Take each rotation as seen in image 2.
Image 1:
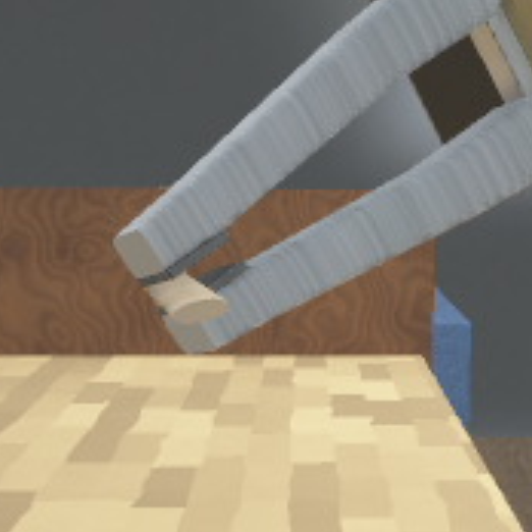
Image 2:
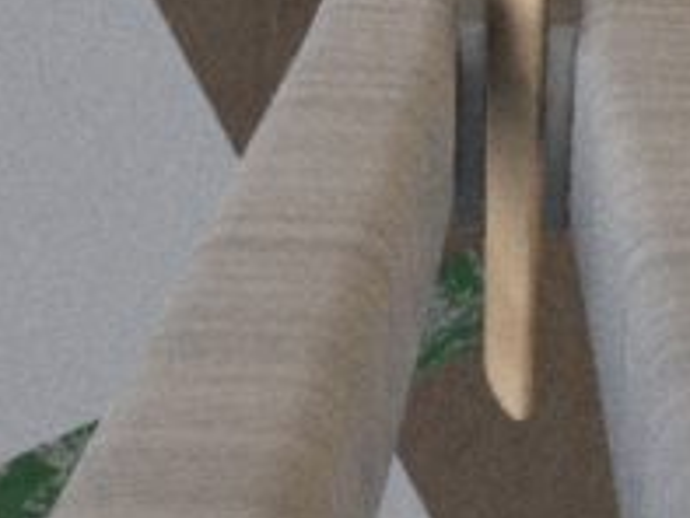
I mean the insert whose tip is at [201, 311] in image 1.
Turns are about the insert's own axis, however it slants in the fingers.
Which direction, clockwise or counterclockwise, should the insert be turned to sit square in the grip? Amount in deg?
clockwise, 19°
